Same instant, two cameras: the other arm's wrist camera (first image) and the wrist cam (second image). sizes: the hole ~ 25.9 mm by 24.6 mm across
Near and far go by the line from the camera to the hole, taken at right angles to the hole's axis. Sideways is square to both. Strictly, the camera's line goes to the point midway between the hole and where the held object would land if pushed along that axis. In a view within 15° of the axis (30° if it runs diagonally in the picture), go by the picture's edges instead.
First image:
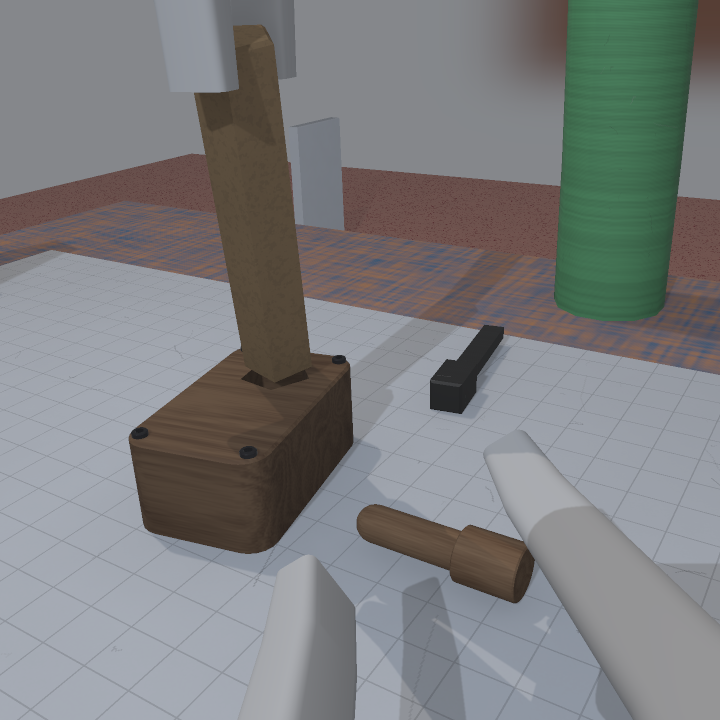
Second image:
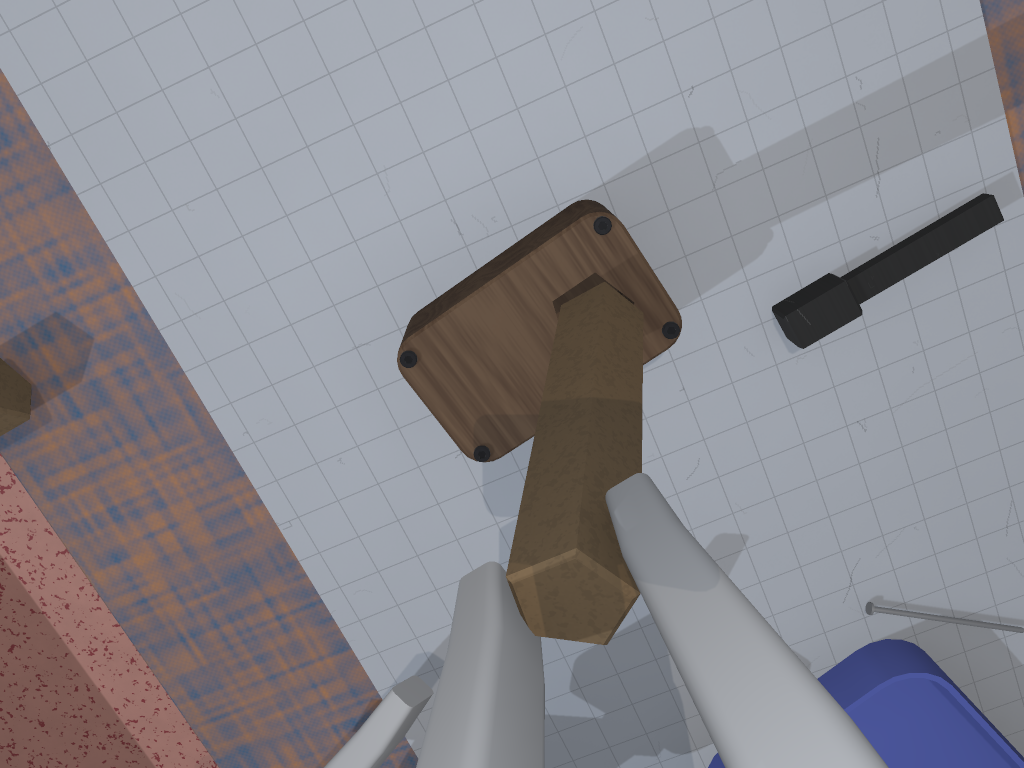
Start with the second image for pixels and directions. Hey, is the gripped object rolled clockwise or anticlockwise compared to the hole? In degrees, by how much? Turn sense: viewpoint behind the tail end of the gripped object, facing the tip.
1 degree clockwise

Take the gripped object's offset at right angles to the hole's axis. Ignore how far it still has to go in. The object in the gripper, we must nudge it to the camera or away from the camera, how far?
To the camera, 1 mm.

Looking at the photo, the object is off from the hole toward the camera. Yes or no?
No

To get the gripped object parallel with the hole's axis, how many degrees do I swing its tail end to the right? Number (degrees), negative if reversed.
+14

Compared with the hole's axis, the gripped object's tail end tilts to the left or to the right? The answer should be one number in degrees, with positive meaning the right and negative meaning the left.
-14

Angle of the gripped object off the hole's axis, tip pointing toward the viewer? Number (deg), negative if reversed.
+7

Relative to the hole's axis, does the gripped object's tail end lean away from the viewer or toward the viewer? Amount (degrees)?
7 degrees away
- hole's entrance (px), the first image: [276, 374]
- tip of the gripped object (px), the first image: [280, 361]
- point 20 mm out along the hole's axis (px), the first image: [272, 324]
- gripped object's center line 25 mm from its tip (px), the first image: [272, 308]
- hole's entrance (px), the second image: [592, 315]
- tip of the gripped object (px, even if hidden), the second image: [601, 319]
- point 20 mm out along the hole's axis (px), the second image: [601, 331]
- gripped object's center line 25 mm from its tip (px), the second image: [596, 358]
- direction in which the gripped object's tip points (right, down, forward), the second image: [0.14, -0.52, 0.85]
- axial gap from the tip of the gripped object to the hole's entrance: 5 mm
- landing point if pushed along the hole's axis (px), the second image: [599, 315]
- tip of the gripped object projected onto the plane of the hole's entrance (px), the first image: [281, 372]

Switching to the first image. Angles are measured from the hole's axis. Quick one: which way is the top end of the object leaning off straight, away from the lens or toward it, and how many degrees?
Toward the lens, 15°

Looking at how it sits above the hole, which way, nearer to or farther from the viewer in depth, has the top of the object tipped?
Toward the viewer
